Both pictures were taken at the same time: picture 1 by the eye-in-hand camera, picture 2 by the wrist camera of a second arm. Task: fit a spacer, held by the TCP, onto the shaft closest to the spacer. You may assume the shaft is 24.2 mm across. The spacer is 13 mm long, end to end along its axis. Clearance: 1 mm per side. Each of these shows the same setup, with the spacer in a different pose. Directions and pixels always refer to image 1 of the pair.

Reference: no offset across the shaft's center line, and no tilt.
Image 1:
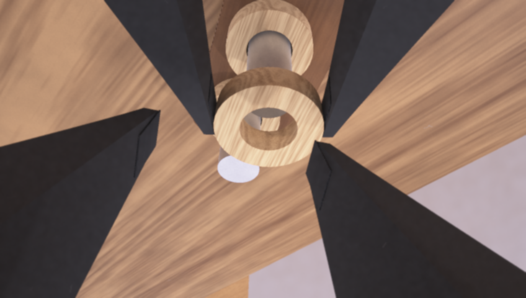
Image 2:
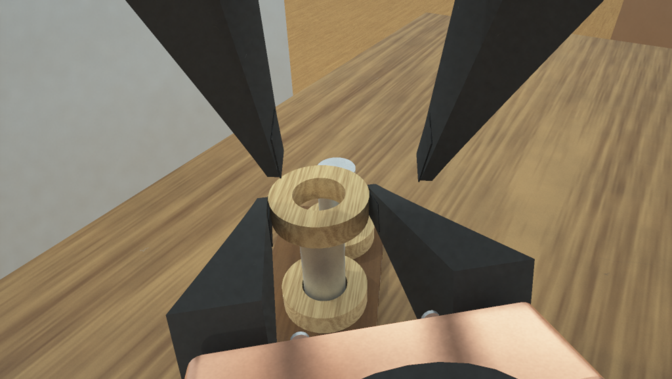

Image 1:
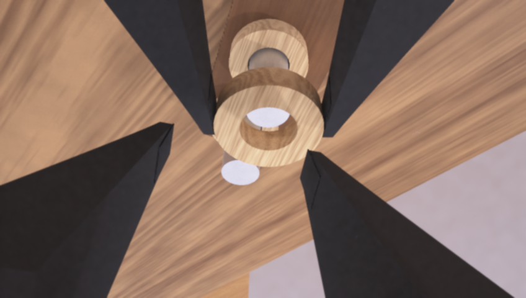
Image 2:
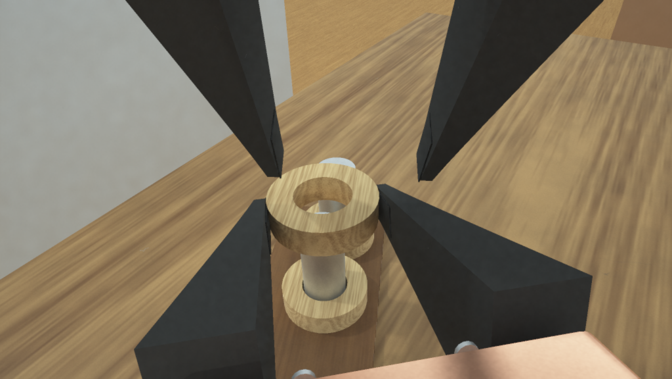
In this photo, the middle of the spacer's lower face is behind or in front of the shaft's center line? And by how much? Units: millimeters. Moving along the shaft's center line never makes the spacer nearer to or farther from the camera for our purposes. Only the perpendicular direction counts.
18.6 mm in front

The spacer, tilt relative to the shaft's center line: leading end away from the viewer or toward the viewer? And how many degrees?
0°
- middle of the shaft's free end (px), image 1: (268, 111)
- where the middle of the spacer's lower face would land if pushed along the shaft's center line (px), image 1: (269, 83)
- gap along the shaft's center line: 22.0 mm

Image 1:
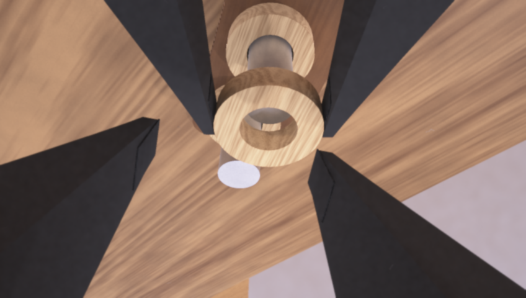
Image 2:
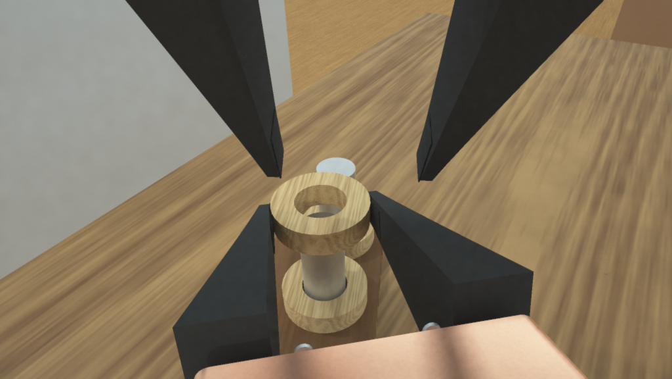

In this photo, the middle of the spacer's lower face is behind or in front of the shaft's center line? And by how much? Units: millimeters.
0.4 mm in front

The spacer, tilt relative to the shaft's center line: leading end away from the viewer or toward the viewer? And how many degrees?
0°
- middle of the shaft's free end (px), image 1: (269, 105)
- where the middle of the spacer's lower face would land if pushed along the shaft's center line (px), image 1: (268, 104)
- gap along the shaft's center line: 4.4 mm
